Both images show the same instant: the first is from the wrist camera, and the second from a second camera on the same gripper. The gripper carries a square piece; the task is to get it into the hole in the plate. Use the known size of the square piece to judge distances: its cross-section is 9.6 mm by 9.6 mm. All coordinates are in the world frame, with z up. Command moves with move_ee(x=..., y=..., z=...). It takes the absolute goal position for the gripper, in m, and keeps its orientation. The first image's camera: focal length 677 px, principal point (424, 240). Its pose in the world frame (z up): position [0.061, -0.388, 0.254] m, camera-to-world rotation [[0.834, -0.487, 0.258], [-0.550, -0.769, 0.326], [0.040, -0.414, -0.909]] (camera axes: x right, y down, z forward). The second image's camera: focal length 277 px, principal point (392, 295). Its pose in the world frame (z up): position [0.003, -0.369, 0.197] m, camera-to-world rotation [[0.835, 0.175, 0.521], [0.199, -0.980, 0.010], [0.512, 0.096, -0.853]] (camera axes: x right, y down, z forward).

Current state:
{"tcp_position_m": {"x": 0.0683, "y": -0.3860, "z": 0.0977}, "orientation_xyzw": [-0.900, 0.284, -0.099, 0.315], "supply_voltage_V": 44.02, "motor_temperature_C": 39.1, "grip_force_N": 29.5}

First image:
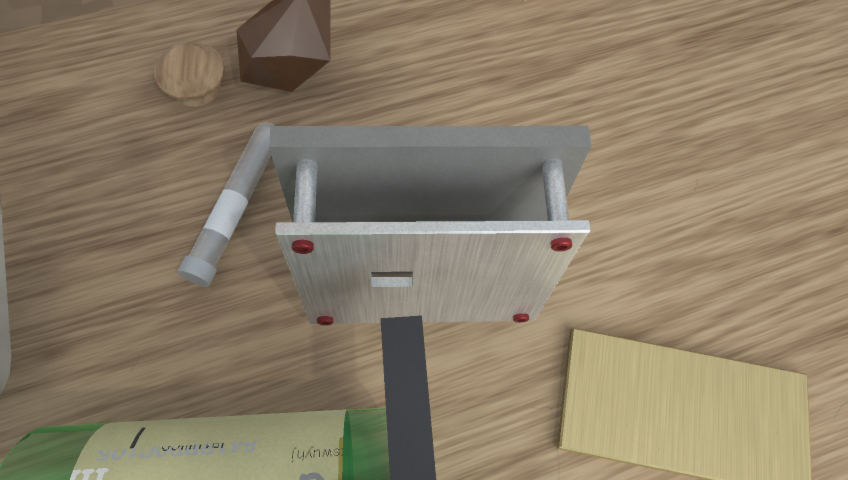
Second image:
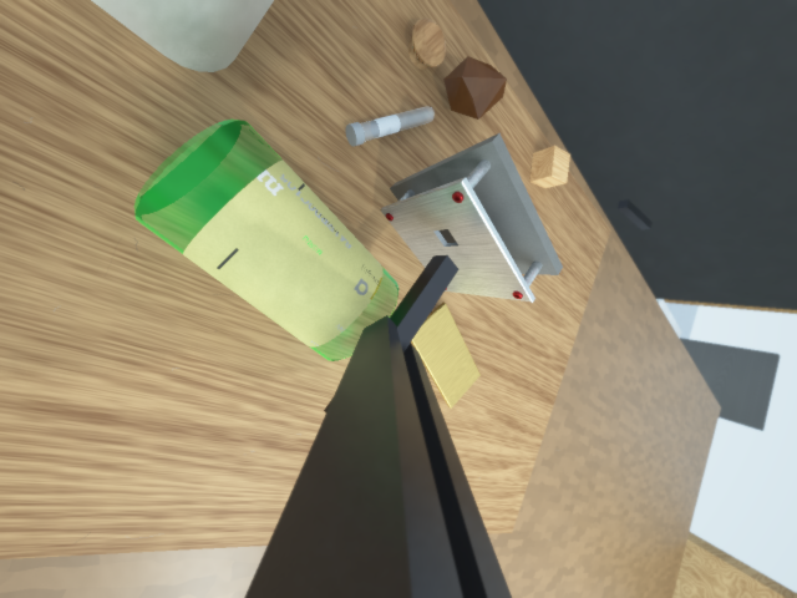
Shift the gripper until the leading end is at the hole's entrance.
move_ee(x=0.0747, y=-0.3717, z=0.0866)
